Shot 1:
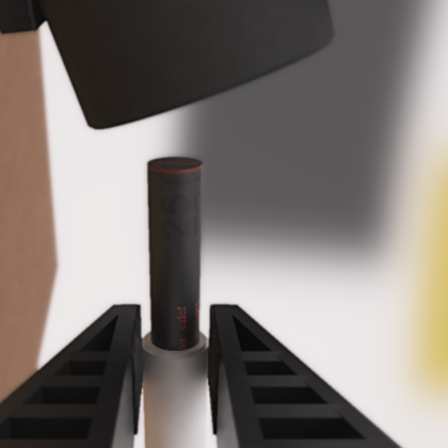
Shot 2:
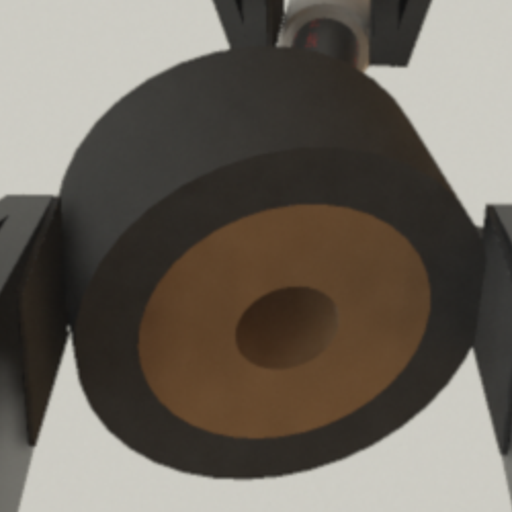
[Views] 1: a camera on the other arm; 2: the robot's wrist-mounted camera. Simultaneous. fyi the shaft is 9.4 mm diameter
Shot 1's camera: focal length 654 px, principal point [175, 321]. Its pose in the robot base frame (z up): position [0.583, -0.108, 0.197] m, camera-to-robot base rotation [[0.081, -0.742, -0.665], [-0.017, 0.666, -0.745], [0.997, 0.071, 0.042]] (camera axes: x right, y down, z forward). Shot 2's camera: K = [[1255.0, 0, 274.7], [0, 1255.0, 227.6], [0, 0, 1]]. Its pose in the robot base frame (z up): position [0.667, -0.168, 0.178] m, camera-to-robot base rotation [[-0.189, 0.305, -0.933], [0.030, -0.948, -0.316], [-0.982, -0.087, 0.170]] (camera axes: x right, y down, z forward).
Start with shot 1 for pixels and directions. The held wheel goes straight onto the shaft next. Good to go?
Not yet. Tilt the held wheel's back end 19 degrees right and 3 degrees to the near side, pivoting on its leading end. Move the held wheel 5.4 mm left and 2.2 mm to the far side. Then guide it straight on.
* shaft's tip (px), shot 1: [174, 162]
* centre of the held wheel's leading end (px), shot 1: [208, 85]
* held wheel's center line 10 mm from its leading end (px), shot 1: [187, 17]
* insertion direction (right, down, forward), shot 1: [0.00, 0.89, 0.46]
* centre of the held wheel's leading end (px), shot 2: [243, 211]
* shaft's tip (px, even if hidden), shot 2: [304, 172]
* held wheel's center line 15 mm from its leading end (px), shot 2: [276, 298]
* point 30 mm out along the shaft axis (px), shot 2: [276, 331]
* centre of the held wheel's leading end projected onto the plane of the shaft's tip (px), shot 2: [257, 153]
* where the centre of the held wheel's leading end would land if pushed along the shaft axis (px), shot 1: [207, 166]

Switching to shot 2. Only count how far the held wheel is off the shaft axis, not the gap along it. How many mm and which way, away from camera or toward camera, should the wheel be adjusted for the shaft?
1.2 mm away from the camera.
